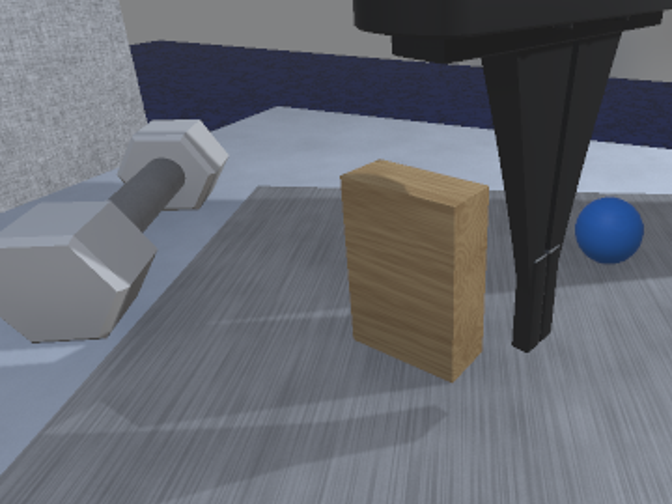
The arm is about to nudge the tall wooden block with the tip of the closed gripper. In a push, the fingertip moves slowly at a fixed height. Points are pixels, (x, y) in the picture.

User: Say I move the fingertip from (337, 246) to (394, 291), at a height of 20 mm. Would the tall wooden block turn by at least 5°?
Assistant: No
